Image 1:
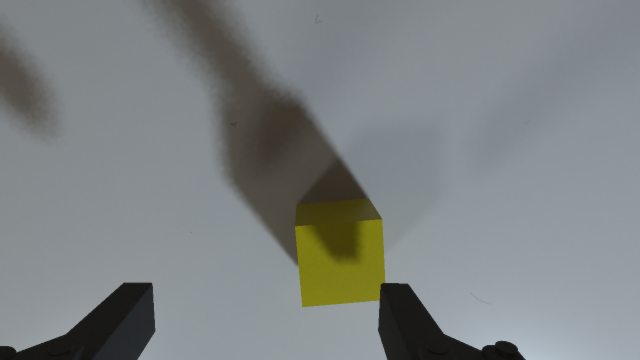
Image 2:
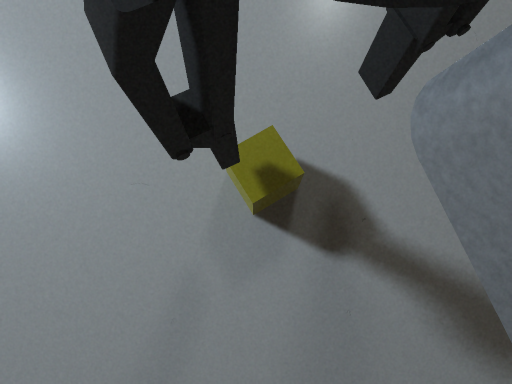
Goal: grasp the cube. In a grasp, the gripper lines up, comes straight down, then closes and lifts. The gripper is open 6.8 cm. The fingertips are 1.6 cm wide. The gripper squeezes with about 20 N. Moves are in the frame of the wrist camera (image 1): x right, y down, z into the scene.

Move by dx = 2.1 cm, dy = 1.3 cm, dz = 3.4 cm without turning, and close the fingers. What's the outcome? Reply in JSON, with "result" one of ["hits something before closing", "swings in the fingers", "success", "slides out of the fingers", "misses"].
{"result": "misses"}

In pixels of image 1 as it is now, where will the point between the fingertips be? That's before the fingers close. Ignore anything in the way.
(334, 315)

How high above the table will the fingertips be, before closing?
1.1 cm
